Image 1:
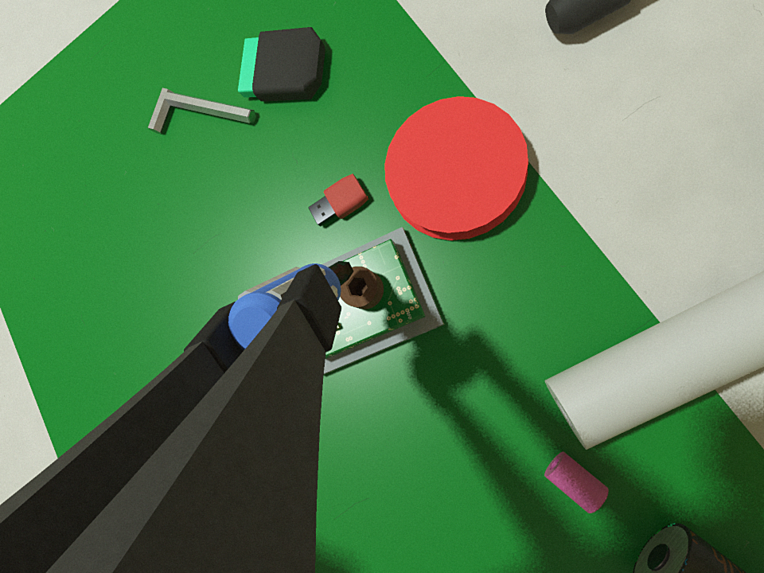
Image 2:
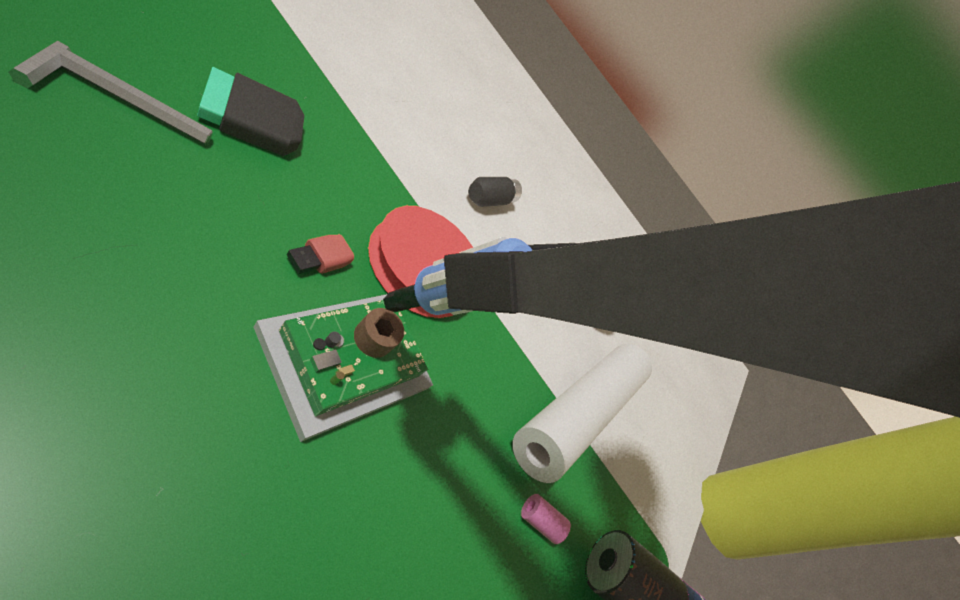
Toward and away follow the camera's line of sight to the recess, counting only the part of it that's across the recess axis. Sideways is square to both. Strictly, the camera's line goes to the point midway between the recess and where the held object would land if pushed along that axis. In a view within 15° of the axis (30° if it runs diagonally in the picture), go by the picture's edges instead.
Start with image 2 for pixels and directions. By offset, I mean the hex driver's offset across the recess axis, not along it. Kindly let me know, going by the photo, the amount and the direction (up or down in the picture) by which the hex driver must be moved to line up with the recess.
Down, 5.8 mm

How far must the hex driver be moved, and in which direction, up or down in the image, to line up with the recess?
5.8 mm down

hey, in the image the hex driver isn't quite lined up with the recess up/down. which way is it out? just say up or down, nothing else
up

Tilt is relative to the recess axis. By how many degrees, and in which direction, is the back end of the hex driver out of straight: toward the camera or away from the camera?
15°, toward the camera

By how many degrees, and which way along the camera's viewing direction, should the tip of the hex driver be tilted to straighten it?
15° toward the camera

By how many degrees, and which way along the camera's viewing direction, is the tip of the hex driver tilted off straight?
15° away from the camera

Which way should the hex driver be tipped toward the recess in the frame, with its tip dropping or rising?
dropping
